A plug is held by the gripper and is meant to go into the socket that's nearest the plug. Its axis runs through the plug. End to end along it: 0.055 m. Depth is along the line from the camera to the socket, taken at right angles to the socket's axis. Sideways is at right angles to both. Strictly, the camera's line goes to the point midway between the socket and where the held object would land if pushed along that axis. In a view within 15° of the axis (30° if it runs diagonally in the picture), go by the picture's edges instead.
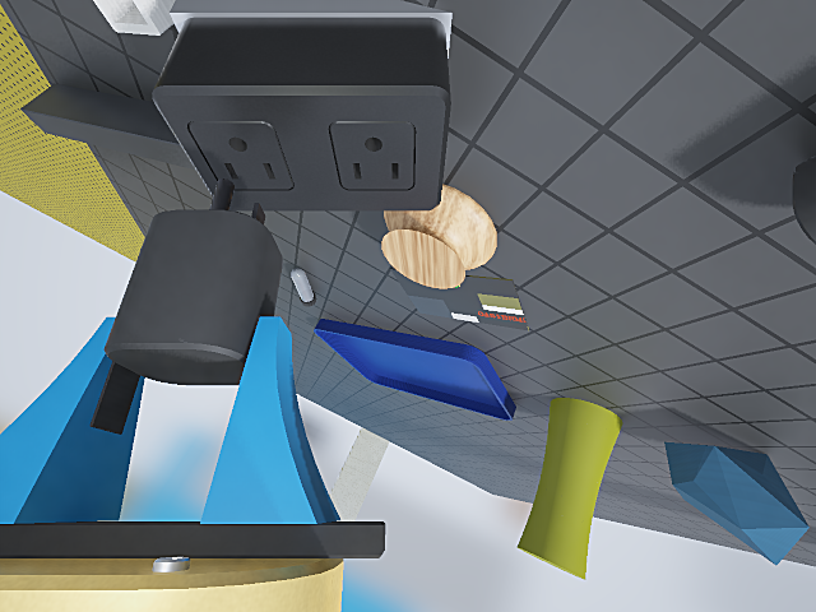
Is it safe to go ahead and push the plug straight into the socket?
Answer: Yes. It's lined up and straight, so guide it straight in.
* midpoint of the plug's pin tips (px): [234, 197]
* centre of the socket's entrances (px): [245, 159]
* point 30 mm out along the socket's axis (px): [225, 234]
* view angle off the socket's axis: 46.7 degrees
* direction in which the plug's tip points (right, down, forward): [0.00, -0.89, 0.46]
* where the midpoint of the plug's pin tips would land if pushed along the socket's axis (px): [244, 159]
